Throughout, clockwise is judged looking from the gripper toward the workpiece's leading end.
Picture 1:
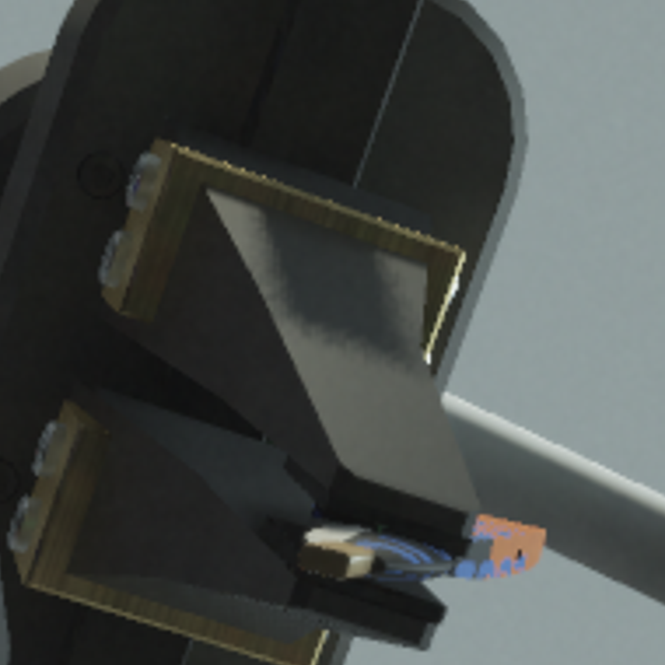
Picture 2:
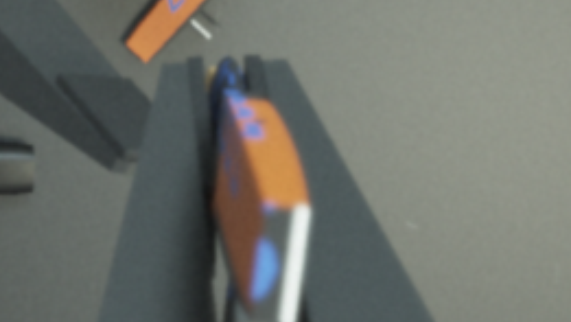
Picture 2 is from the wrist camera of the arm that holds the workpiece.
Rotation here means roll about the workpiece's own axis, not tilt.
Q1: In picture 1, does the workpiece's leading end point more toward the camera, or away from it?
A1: Toward
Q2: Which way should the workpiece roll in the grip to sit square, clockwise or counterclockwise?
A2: Counterclockwise
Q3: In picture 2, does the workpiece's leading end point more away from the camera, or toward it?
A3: Away
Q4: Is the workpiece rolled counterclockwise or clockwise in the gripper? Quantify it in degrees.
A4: Clockwise, 8°
